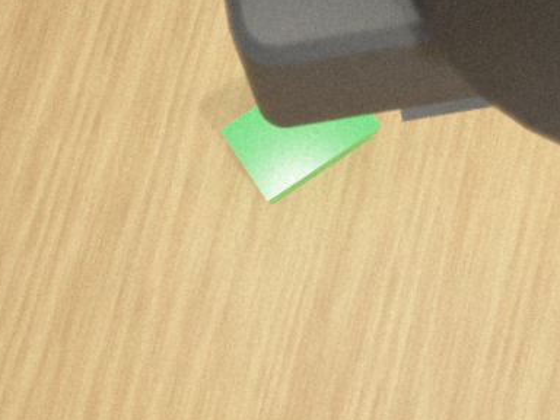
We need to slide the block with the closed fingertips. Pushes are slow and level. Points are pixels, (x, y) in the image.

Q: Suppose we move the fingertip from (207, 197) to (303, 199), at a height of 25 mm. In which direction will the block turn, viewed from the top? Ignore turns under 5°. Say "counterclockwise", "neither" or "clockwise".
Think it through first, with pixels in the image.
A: In the image, it goes mostly right.
The center of mass is at (300, 134).
The push's line passes below the center of mass.
Pushing right, below the center of mass, turns it counterclockwise.
Answer: counterclockwise
